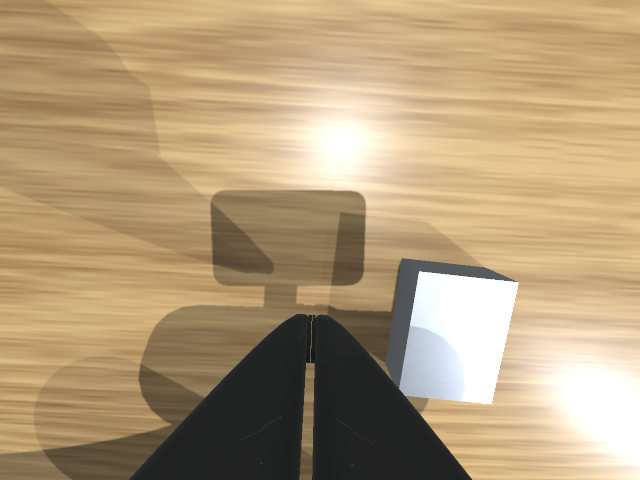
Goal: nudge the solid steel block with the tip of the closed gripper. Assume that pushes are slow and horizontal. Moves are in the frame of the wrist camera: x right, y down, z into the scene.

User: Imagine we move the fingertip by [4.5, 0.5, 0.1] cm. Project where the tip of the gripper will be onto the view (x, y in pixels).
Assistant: [422, 331]

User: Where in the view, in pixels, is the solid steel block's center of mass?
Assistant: [444, 327]

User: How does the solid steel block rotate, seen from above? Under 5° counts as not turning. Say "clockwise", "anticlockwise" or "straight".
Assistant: straight
